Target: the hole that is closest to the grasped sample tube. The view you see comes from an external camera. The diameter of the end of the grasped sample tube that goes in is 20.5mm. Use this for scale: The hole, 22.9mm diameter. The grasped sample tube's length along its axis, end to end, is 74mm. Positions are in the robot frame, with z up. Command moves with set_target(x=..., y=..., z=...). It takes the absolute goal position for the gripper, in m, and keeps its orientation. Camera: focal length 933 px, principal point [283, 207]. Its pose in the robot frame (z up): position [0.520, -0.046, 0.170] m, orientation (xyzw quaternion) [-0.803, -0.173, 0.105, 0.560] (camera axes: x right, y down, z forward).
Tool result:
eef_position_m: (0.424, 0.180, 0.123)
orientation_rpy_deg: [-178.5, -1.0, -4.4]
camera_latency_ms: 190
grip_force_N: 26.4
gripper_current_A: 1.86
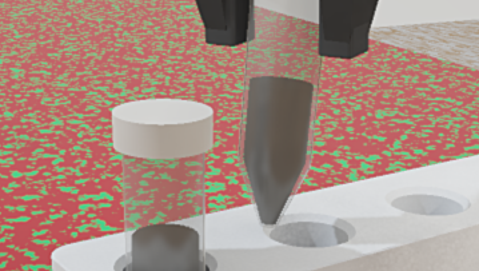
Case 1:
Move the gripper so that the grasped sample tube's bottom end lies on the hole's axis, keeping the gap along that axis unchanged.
set_target(x=0.434, y=0.188, z=0.123)
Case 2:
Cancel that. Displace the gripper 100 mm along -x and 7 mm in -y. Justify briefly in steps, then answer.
Now at (0.424, 0.180, 0.123)
Move by (-0.100, -0.007, 0.000)
x: 0.424 - 0.100 = 0.324
y: 0.180 - 0.007 = 0.173
z: 0.123 + 0.000 = 0.123
Answer: set_target(x=0.324, y=0.173, z=0.123)
